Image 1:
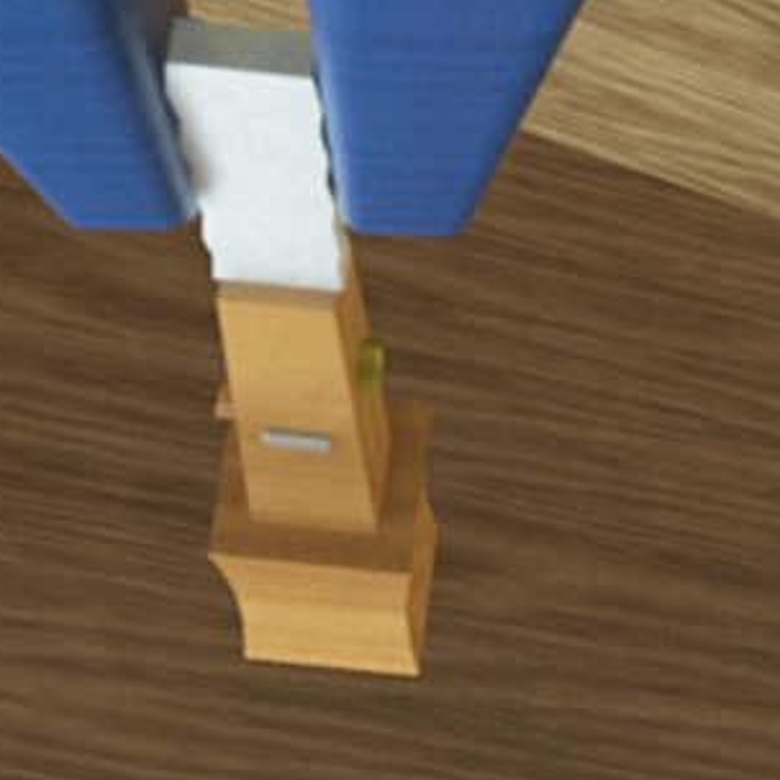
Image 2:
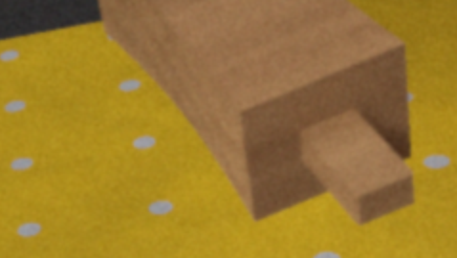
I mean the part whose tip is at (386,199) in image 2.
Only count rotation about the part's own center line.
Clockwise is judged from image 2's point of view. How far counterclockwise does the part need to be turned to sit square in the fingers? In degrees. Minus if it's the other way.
-5
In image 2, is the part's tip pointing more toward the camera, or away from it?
toward
